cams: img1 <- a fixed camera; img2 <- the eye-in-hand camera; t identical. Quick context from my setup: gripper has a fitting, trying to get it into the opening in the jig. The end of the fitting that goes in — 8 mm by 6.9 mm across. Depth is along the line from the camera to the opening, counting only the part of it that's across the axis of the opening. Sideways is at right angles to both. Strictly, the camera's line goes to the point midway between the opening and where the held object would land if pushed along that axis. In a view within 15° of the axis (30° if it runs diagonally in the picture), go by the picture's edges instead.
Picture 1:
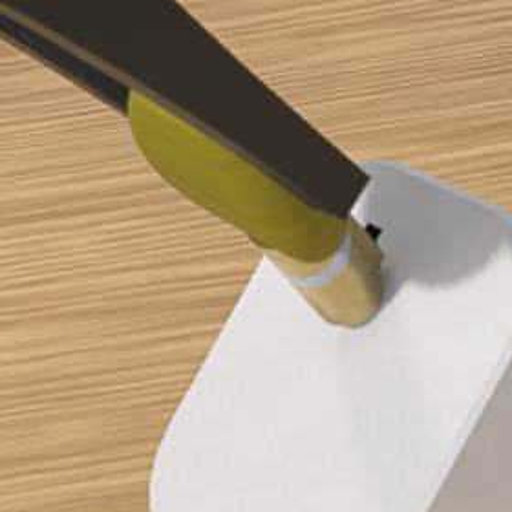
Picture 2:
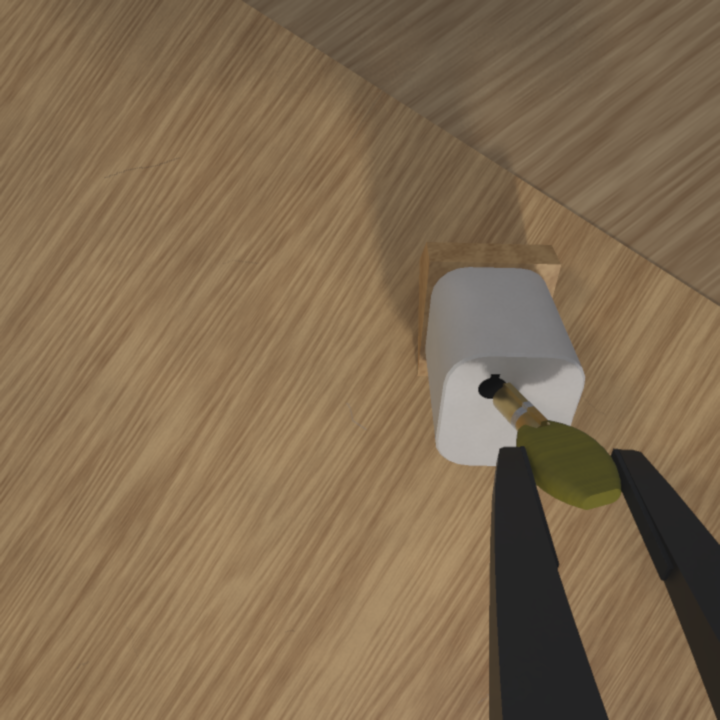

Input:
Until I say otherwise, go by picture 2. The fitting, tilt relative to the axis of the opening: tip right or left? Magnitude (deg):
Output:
21° left

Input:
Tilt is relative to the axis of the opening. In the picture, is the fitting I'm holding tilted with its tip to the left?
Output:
Yes

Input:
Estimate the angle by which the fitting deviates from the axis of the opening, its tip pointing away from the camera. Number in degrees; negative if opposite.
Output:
2

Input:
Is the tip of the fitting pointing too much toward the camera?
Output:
No

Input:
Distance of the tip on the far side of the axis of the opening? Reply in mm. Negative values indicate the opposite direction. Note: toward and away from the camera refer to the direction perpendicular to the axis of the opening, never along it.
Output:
2.7

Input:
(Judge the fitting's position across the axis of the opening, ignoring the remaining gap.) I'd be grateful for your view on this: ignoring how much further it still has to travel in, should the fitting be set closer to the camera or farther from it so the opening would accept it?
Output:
closer
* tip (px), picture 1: (350, 293)
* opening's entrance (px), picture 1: (349, 272)
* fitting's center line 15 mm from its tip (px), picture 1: (289, 222)
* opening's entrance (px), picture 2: (492, 388)
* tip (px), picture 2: (504, 397)
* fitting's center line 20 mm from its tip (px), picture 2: (549, 444)
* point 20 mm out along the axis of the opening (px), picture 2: (506, 447)
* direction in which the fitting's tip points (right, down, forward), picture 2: [-0.31, -0.48, 0.82]
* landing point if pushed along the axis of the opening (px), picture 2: (503, 393)
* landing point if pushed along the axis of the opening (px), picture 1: (359, 298)

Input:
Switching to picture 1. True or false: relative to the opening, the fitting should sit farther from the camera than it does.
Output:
True

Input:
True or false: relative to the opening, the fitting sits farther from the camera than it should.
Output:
False
